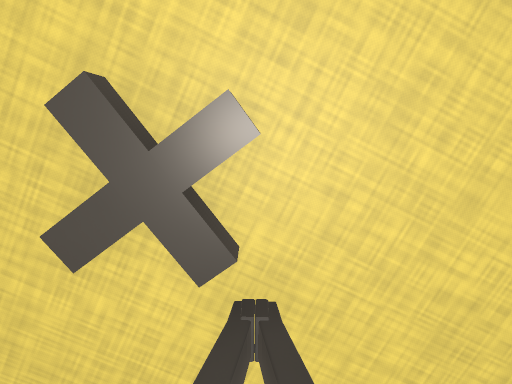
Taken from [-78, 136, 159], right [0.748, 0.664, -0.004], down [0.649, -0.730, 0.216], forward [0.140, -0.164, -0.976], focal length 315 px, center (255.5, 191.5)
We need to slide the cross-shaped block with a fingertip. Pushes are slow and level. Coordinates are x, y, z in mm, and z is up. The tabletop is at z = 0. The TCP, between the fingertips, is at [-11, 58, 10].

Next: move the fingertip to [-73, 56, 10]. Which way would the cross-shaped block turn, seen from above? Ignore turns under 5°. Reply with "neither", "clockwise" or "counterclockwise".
clockwise
